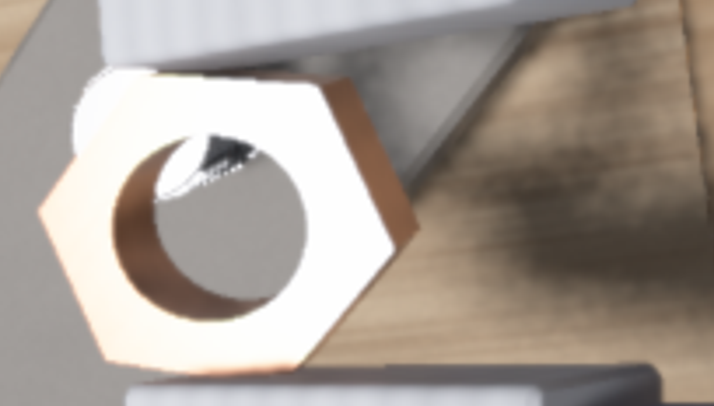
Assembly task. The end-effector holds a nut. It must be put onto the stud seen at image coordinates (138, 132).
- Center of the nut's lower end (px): [247, 210]
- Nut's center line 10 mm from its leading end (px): [207, 229]
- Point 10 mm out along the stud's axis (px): [100, 144]
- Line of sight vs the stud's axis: 17.2°
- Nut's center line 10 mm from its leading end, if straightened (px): [207, 229]
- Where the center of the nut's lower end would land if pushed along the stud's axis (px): [318, 175]
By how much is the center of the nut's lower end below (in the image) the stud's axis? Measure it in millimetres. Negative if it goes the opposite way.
8.4
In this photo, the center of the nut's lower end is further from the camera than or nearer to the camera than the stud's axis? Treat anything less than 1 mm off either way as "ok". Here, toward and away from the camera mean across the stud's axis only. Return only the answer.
Nearer
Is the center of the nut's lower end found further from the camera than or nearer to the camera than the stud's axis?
Nearer
